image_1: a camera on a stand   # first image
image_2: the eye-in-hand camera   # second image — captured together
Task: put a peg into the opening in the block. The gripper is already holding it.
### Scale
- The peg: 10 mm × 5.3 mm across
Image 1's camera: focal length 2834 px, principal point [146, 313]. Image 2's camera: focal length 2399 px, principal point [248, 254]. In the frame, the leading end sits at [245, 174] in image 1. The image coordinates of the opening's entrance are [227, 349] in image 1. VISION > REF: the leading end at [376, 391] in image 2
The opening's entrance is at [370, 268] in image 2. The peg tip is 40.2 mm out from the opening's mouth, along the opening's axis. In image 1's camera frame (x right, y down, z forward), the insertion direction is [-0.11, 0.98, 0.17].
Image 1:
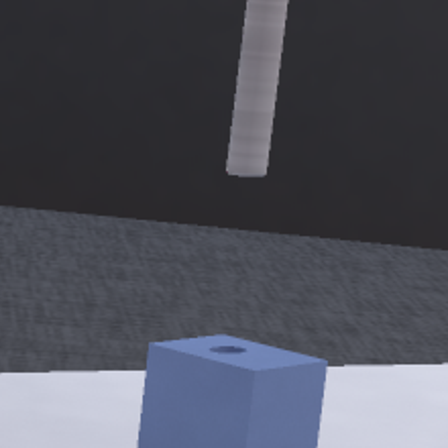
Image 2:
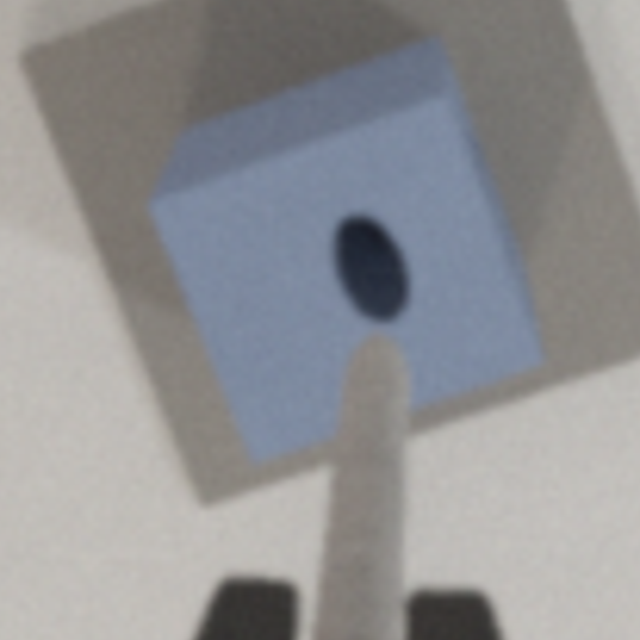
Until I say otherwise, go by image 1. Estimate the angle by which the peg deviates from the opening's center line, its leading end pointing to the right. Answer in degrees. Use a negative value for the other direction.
-0.3

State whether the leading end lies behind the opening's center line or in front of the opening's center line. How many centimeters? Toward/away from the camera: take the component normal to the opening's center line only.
behind, 0.07 cm

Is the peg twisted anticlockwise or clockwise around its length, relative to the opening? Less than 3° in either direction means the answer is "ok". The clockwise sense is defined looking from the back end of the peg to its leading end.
clockwise

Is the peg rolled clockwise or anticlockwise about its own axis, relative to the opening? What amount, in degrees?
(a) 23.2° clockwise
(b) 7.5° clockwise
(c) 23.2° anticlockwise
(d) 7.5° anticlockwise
a
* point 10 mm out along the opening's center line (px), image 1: [233, 306]
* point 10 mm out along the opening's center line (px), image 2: [369, 295]
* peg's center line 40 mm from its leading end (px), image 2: [361, 577]
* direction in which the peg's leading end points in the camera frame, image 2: [0.08, -0.24, 0.97]
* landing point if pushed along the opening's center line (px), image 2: [380, 267]
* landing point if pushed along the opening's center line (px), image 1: [225, 349]

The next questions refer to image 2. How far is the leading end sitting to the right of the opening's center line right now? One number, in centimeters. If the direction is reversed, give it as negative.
+0.09

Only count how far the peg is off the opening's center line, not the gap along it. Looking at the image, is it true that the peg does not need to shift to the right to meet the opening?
Yes
